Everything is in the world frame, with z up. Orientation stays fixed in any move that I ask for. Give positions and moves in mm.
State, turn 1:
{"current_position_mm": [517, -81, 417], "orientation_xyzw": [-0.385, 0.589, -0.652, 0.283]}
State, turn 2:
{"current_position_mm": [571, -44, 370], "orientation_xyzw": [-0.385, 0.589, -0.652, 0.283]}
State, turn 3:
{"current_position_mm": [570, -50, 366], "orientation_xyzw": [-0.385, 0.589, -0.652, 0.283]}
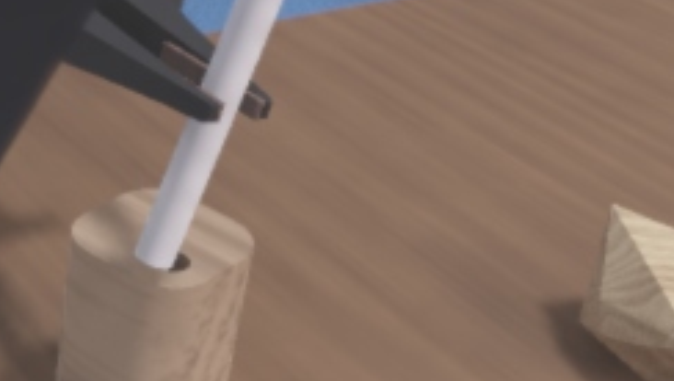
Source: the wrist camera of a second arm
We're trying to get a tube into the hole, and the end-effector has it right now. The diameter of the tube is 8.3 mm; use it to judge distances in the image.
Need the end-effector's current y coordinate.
-50

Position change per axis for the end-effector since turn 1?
[53, 31, -51]

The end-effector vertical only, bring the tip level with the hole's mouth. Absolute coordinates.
[570, -50, 361]

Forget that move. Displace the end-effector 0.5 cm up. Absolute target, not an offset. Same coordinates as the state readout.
[570, -50, 371]
